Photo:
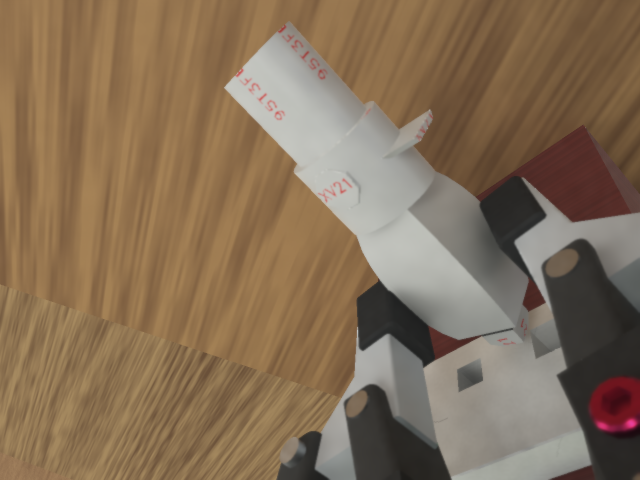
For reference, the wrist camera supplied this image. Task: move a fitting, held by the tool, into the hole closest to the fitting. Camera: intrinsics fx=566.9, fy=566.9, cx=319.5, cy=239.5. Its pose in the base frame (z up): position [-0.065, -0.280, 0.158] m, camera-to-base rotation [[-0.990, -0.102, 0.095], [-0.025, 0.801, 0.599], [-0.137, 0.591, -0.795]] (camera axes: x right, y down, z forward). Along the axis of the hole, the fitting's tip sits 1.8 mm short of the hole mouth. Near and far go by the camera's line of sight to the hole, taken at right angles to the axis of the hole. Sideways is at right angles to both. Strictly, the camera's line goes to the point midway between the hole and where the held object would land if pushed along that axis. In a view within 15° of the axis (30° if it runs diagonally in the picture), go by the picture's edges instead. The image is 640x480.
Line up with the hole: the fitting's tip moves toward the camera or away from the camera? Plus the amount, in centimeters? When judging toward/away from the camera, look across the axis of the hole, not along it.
0.44 cm toward

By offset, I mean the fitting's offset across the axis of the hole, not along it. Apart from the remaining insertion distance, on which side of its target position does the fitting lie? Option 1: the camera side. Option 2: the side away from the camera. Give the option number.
2

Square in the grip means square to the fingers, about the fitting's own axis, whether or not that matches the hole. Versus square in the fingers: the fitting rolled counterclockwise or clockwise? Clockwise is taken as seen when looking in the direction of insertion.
clockwise

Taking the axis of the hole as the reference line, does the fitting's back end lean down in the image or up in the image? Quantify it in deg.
3.1° up

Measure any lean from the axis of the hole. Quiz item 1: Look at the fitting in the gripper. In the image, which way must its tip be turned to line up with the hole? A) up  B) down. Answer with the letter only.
A

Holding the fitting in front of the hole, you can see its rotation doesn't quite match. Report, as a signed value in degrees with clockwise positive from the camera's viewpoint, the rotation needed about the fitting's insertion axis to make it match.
-19.3 degrees

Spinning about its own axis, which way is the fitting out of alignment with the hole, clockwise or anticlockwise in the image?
It's out clockwise.

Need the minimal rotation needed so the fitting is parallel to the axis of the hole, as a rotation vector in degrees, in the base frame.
[-4, -4, 1]

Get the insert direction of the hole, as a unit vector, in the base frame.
[-0.74, 0.68, 0.00]

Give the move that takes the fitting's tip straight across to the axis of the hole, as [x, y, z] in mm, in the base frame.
[-3.9, -4.2, 2.2]

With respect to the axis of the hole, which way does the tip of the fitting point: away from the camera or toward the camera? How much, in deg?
4.7° toward
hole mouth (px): (549, 335)
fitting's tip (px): (516, 335)
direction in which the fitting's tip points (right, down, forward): [0.68, 0.68, 0.27]
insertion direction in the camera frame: [0.71, 0.62, 0.34]
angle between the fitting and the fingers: 95.4°
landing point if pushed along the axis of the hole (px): (521, 340)
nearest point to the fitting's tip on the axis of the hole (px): (544, 330)
